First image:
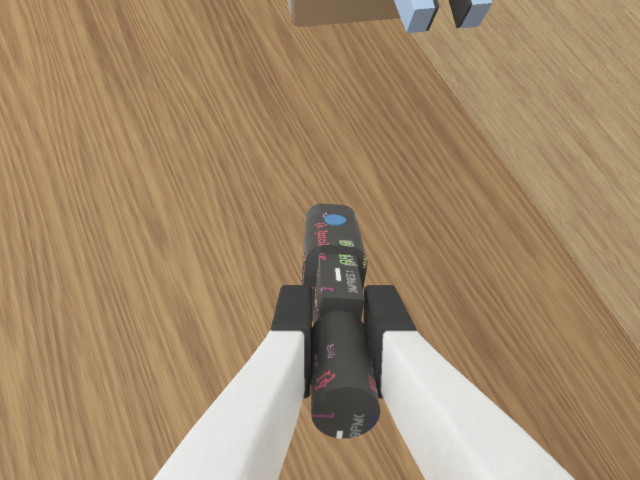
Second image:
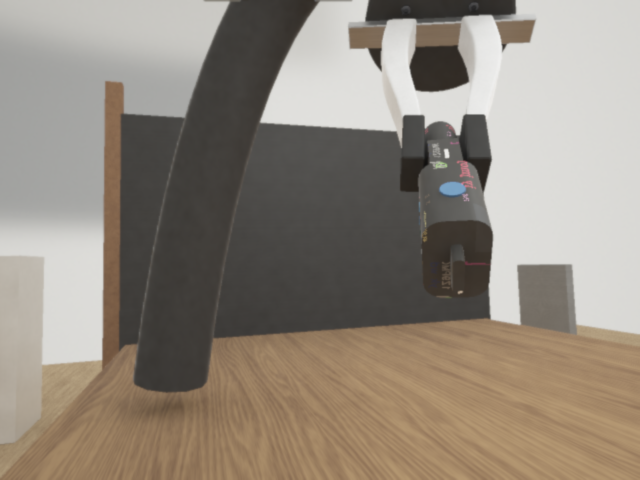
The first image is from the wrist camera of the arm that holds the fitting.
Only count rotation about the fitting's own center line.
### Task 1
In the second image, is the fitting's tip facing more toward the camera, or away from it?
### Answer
toward
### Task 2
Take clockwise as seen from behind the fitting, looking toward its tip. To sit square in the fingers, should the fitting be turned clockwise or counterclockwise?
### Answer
counterclockwise
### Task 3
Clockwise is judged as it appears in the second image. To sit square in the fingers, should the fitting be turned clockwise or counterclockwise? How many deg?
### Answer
clockwise, 5°
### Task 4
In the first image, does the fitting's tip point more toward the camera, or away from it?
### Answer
away
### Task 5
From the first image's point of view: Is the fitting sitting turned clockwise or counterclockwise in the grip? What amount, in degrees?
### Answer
clockwise, 5°
